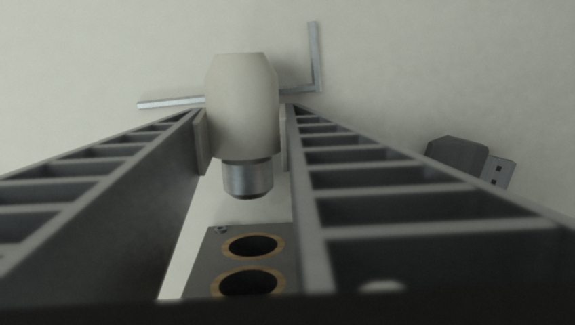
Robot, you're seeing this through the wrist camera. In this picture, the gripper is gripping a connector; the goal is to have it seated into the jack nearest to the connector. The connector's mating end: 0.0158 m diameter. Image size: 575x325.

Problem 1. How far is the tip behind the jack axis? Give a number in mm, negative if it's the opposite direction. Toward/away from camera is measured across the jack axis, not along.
0

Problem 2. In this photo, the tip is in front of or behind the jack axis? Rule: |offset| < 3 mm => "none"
none

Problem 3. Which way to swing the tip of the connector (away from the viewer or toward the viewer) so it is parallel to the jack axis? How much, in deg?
0°
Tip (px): (249, 194)
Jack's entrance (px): (253, 245)
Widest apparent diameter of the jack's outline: 50 px
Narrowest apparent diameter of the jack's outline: 21 px
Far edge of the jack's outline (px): (252, 235)
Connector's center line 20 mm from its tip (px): (244, 132)
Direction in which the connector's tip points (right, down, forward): [0.05, 0.97, 0.26]
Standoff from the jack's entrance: 18 mm
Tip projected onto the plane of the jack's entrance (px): (253, 245)
